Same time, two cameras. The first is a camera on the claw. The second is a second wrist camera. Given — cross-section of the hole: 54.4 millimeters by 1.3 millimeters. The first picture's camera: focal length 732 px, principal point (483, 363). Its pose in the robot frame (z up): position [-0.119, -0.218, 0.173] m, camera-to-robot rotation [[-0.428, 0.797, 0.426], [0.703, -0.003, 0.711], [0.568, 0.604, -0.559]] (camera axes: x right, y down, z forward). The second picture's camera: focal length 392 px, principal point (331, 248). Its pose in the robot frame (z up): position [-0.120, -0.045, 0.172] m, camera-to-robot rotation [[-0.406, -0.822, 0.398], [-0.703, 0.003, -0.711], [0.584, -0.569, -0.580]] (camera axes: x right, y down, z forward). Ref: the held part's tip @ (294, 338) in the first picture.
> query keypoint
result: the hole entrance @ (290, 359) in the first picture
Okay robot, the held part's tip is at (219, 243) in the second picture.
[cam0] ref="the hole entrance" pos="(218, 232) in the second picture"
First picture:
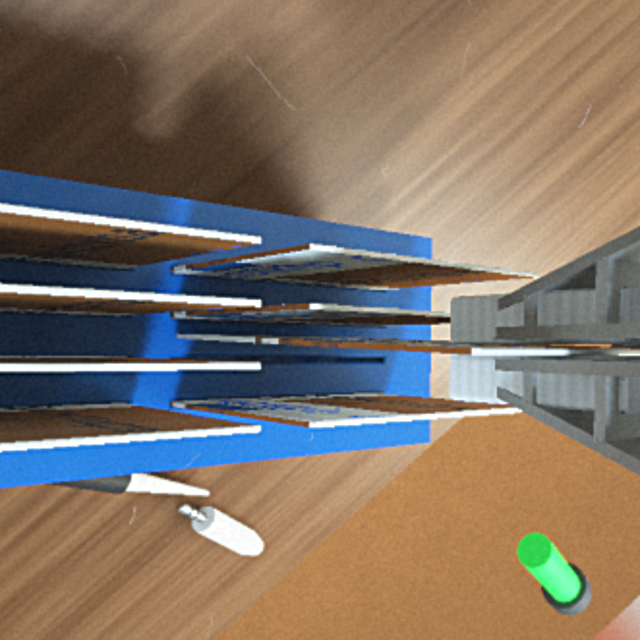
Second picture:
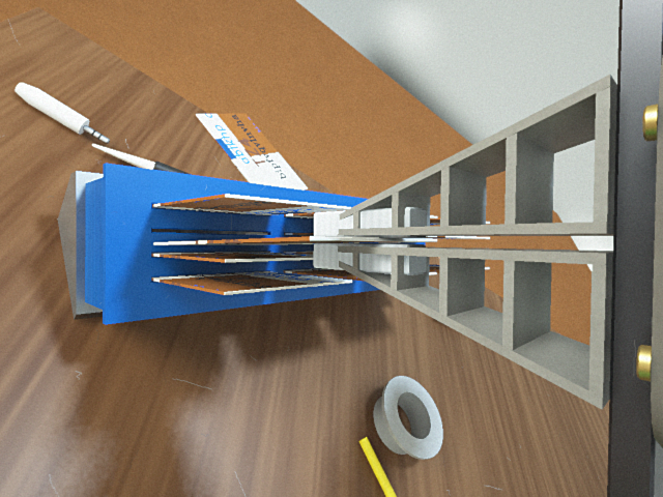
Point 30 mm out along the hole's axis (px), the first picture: (368, 362)
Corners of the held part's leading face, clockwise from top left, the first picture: (183, 334), (383, 338), (383, 341), (183, 338)
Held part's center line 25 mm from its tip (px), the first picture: (358, 341)
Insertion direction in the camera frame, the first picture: [-0.71, -0.02, 0.70]
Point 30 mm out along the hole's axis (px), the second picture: (260, 231)
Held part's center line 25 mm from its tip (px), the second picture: (253, 243)
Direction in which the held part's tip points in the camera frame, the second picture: [-0.71, 0.00, 0.70]
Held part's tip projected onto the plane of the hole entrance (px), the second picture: (218, 243)
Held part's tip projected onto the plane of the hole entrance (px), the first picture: (291, 338)
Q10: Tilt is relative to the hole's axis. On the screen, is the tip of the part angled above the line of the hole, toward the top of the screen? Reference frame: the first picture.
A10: Yes
